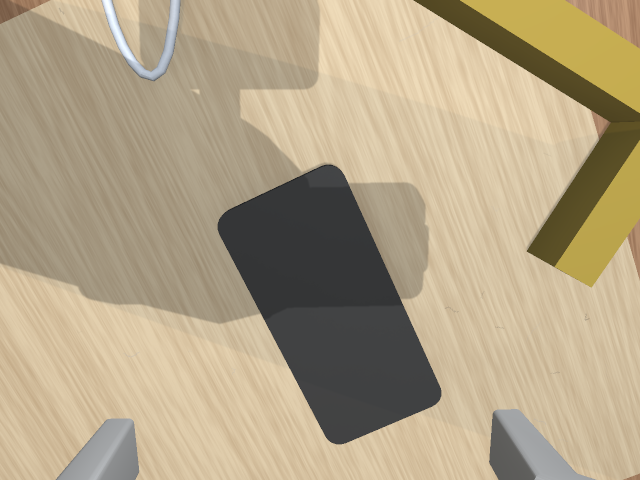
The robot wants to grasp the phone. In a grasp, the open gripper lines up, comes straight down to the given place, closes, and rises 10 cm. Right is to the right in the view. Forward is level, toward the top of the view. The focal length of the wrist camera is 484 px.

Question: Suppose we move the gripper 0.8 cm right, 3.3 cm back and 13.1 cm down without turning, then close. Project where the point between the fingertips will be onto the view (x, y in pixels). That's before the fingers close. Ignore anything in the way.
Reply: (327, 340)

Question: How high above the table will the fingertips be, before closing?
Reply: 0.6 cm

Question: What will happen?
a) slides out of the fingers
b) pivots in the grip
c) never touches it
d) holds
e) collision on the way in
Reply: e

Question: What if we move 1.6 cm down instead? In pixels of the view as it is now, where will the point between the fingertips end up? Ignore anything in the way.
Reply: (314, 406)

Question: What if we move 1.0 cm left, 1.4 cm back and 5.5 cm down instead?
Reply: (285, 381)

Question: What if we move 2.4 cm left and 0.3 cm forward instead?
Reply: (213, 431)

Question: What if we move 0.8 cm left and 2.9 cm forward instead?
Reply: (279, 326)

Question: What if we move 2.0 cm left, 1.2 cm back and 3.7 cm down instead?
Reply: (249, 404)

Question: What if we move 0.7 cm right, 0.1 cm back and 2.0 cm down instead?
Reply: (340, 401)

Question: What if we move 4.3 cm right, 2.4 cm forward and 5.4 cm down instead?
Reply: (440, 276)
